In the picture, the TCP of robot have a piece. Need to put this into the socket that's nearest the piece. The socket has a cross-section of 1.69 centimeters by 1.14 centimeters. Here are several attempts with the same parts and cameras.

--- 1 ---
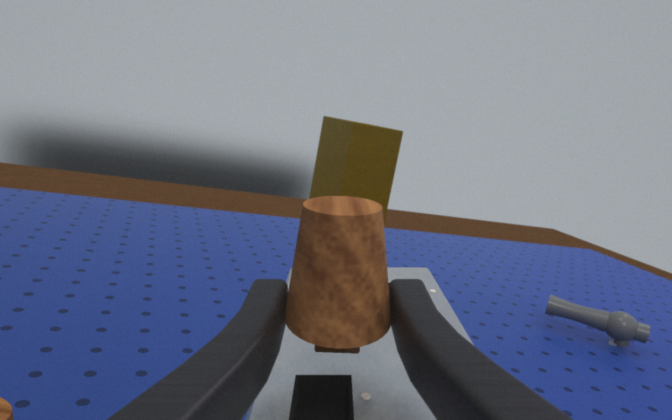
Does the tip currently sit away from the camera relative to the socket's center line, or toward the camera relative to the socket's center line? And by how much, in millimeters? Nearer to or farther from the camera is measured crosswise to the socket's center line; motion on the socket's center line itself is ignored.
9.4 mm away
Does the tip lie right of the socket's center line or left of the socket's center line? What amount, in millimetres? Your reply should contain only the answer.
3.2 mm right
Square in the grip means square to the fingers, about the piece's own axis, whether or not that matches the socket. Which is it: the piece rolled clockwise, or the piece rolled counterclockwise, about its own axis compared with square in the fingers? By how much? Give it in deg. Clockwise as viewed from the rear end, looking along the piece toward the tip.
0 degrees
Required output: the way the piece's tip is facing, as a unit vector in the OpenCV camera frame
[-0.04, 0.98, 0.19]

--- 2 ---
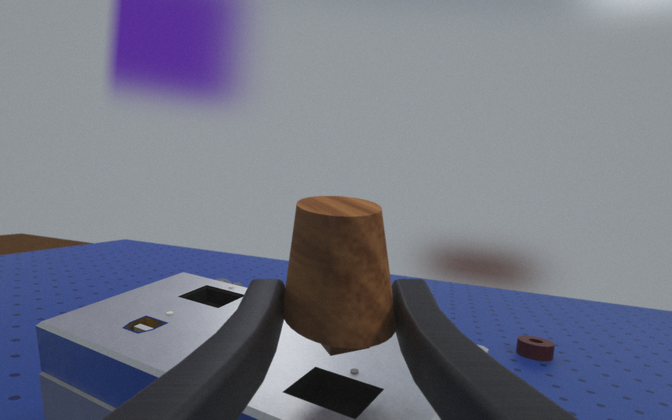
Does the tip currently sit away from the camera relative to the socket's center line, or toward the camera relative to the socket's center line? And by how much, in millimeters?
6.4 mm away
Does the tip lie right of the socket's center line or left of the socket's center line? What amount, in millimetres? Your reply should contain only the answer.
0.8 mm right
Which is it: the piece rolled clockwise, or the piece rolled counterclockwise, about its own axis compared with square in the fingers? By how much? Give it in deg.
23 degrees counterclockwise
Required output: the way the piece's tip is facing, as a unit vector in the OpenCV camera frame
[-0.01, 0.98, 0.20]

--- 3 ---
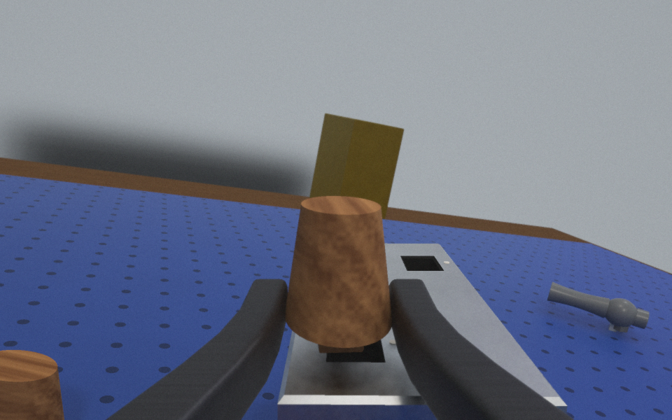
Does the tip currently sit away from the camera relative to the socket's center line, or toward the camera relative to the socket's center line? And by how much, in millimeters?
3.3 mm toward
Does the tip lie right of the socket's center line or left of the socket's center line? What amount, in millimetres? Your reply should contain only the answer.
4.0 mm left
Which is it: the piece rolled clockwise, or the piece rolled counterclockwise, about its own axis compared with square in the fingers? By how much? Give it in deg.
7 degrees counterclockwise
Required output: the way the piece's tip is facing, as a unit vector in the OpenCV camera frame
[-0.02, 0.98, 0.18]

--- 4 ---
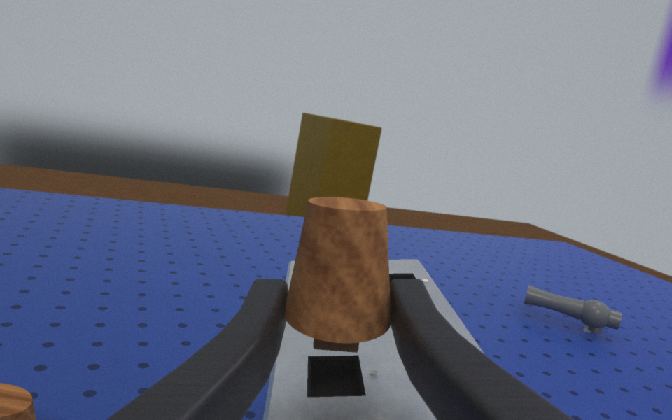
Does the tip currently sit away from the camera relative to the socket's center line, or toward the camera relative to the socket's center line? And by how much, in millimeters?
2.6 mm toward
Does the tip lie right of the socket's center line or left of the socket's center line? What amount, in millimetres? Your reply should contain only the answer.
0.1 mm right
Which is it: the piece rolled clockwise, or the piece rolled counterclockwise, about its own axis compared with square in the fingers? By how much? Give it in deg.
0 degrees
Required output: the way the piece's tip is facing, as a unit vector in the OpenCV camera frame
[-0.09, 0.99, 0.12]
